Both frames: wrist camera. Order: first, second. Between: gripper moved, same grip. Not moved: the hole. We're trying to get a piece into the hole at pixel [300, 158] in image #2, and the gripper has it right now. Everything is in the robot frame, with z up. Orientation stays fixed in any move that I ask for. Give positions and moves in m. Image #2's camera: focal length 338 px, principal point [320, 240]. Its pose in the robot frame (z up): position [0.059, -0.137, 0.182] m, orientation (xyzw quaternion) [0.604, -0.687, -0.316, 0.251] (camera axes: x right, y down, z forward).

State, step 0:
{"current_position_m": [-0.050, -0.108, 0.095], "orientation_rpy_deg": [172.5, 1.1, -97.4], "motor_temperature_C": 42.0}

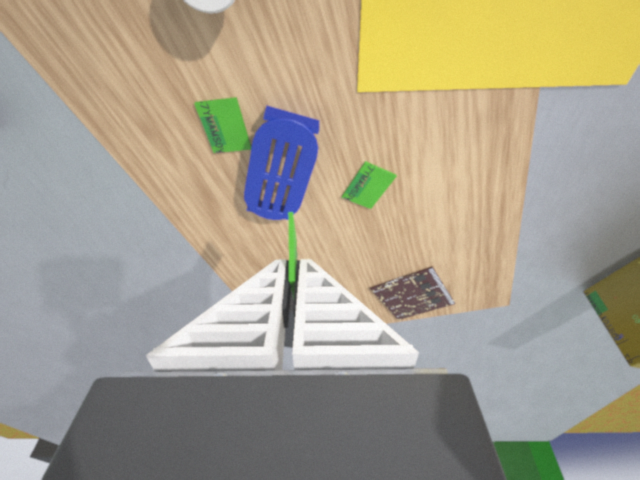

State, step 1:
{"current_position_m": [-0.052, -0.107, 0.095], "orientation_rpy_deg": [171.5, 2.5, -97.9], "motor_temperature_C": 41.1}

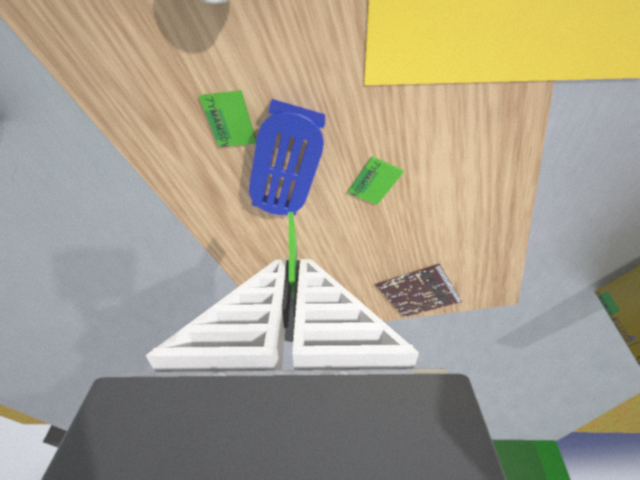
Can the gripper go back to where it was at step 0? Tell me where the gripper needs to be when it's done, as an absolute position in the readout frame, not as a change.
[-0.050, -0.108, 0.095]
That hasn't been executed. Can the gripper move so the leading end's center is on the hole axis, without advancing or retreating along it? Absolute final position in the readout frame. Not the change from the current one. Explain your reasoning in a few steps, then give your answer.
Now at [-0.052, -0.107, 0.095]
Move by [-0.004, 0.002, 0.000]
x: -0.052 - 0.004 = -0.056
y: -0.107 + 0.002 = -0.105
z: 0.095 + 0.000 = 0.095
So: [-0.056, -0.105, 0.095]
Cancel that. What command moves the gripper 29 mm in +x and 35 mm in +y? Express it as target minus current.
[0.029, 0.035, 0.000]
